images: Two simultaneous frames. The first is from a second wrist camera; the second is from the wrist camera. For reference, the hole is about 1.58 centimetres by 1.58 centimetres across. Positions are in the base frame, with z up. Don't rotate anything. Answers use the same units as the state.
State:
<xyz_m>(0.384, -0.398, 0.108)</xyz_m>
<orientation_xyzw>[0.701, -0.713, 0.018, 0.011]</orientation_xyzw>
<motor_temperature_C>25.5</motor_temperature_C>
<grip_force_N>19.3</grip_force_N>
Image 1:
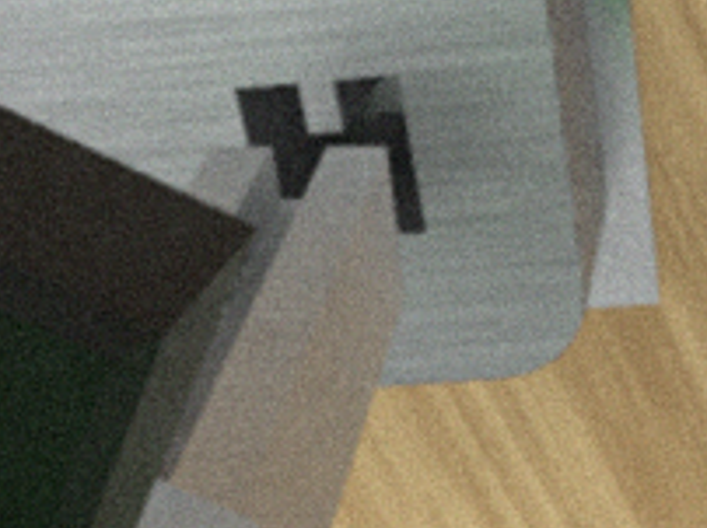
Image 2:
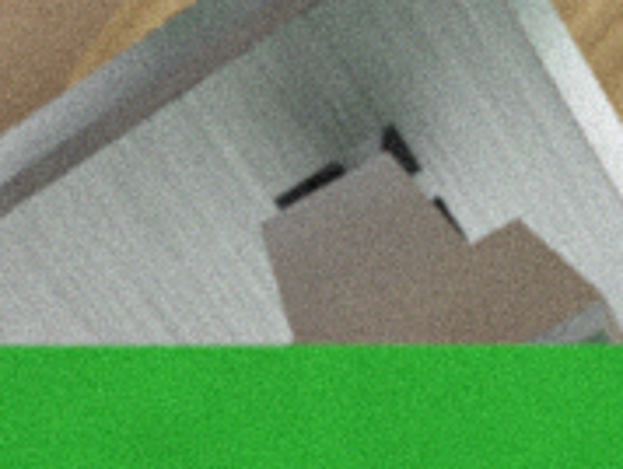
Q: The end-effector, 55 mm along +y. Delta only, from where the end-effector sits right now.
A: (0.000, 0.055, 0.000)
